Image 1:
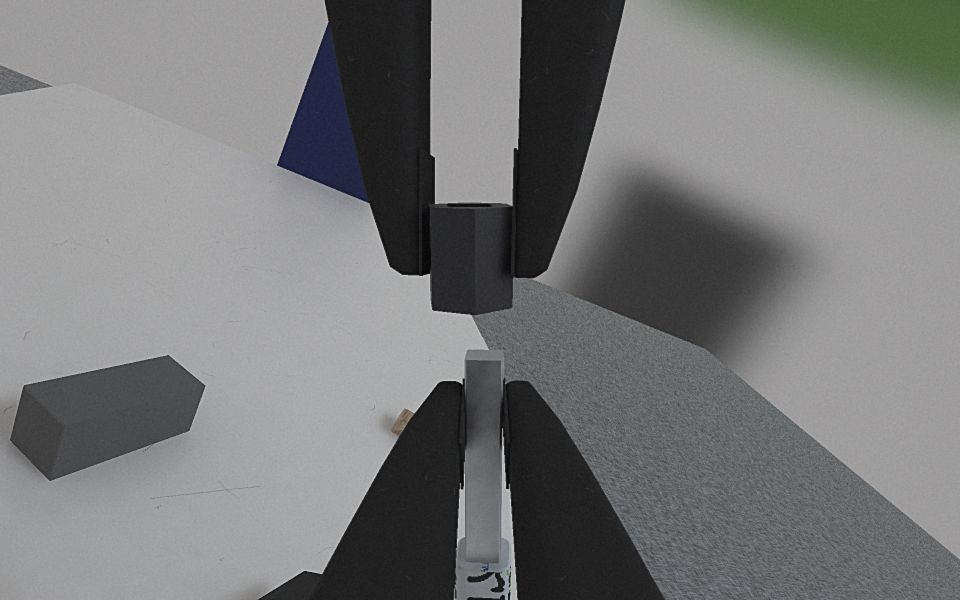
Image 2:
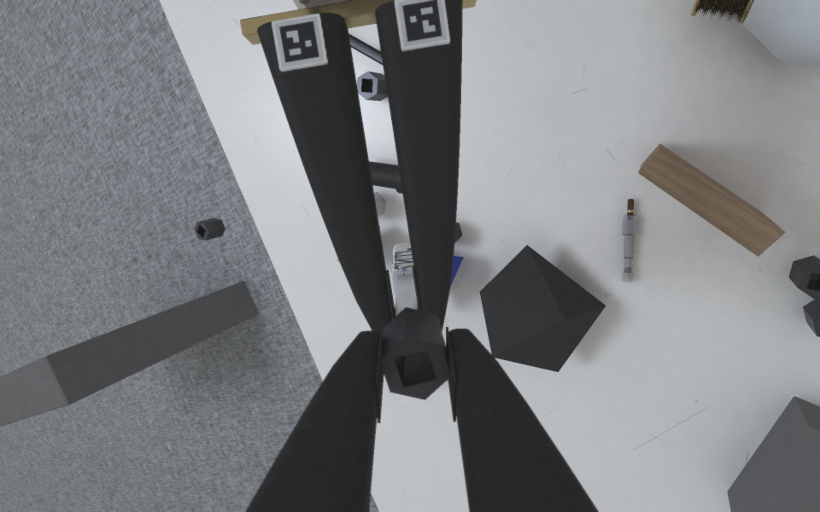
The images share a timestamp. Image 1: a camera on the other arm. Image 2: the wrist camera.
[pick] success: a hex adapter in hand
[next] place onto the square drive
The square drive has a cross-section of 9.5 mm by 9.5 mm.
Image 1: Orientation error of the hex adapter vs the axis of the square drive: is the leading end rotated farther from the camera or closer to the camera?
farther

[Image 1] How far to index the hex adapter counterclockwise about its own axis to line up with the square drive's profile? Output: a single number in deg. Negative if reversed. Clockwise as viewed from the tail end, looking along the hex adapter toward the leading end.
-10

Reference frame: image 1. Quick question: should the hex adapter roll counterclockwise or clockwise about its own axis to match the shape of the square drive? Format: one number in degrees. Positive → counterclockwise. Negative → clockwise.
-10

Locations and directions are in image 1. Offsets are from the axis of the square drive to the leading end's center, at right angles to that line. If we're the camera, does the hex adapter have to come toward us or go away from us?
away from us

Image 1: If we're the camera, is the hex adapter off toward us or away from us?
toward us
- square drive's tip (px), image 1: (484, 354)
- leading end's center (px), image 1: (470, 304)
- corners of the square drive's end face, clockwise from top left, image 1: (467, 349), (503, 350), (502, 360), (464, 359)
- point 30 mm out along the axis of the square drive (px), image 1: (485, 236)
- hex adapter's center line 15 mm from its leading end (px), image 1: (469, 239)
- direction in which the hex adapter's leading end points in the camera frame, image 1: [0.00, 0.97, 0.24]
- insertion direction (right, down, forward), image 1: [0.00, 0.98, 0.20]
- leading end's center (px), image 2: (414, 335)
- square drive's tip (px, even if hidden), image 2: (408, 339)
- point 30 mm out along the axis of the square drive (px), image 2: (408, 385)
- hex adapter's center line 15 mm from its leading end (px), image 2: (414, 356)
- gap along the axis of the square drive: 1.5 cm
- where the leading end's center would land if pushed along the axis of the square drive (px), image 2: (413, 315)
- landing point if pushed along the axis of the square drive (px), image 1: (470, 365)
